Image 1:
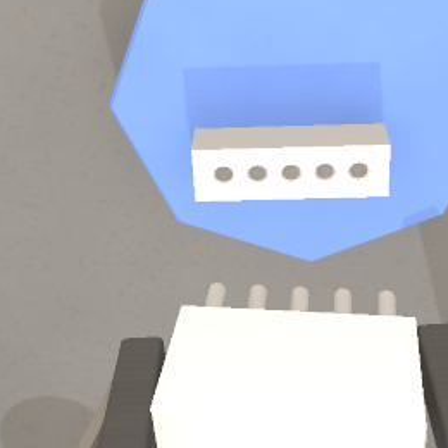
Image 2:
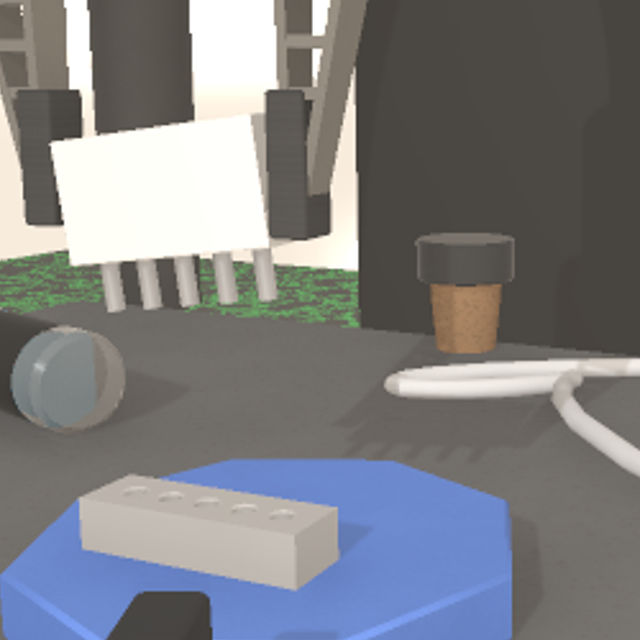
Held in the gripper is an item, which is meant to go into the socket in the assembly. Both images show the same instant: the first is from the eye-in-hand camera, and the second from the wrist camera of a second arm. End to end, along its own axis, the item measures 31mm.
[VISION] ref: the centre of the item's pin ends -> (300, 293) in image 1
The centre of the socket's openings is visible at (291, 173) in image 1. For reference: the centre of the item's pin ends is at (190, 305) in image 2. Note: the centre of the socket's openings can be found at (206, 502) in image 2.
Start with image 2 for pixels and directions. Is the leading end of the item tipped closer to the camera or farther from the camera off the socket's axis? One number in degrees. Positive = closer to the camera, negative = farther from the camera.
4
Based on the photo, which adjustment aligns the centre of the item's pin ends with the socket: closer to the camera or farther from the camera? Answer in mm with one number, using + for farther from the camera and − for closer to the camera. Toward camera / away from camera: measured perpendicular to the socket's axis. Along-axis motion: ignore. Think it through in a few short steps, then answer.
Image 2: leading end at (190, 305), socket at (206, 502)
Image 1: leading end at (300, 293), socket at (291, 173)
Let g be the gap along the axis, d the offset away from image 2's camera, and s the offset to the right in image 2
s ≈ -1.2 mm
In image 2 it looks 34.2 mm out along the axis: 0.94 g + 0.34 d = 34.2
In image 1 it looks 22.3 mm out along the axis: 0.56 g - 0.69 d - 0.47 s = 22.3
Solving: g = 36.9 mm, d = -1.5 mm
Answer: 1.5
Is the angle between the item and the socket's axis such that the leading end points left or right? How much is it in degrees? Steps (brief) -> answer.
Leading end at (190, 305)
30 mm back along its center line: (163, 132)
If it were straight, that would be at (182, 131)
The difference has a component of 19.5 px left
At about 6.08 px/mm, that's 19.5 / 6.08 = 3.2 mm
Its rear end leans asin(3.2 / 30) = 6° that way, so its leading end points right
Answer: 6° right
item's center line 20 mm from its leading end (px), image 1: (291, 381)
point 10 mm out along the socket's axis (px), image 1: (293, 198)
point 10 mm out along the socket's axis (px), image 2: (204, 449)
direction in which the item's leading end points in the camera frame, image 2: [0.12, 0.98, 0.14]
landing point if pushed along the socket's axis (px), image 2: (199, 506)
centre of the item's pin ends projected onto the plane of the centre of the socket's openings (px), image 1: (291, 181)
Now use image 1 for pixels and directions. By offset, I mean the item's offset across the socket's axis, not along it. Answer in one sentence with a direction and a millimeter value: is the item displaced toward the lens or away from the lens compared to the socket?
It is displaced 2.1 mm away from the lens.
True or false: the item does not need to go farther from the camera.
True
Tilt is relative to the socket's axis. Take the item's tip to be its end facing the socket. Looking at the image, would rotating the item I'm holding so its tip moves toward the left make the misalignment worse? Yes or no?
No
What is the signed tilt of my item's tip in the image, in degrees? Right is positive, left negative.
7°
